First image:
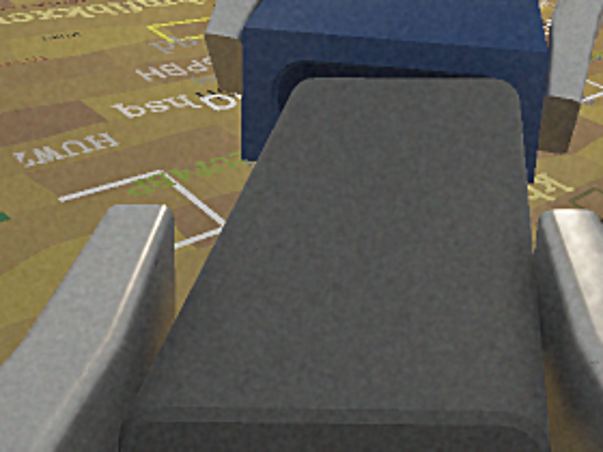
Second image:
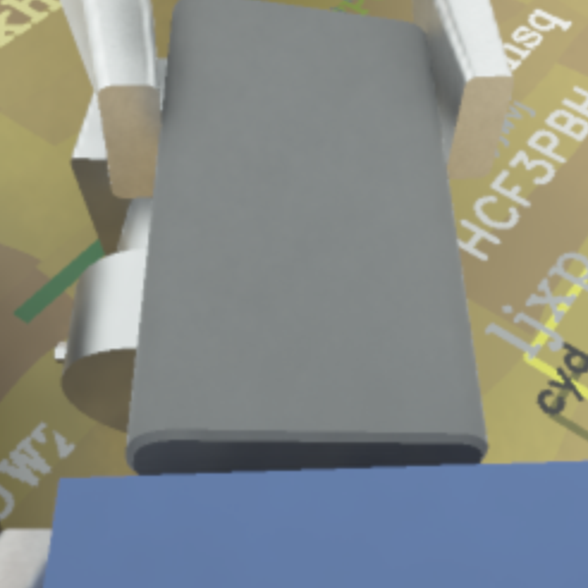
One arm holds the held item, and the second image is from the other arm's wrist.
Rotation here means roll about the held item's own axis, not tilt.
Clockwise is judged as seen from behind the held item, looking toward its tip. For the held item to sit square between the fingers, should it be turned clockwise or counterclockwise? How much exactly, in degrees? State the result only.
5° clockwise
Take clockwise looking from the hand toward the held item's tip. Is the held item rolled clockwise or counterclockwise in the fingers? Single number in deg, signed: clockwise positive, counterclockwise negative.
-5
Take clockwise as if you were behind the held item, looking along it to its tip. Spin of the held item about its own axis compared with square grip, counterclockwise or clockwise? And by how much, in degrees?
5° counterclockwise
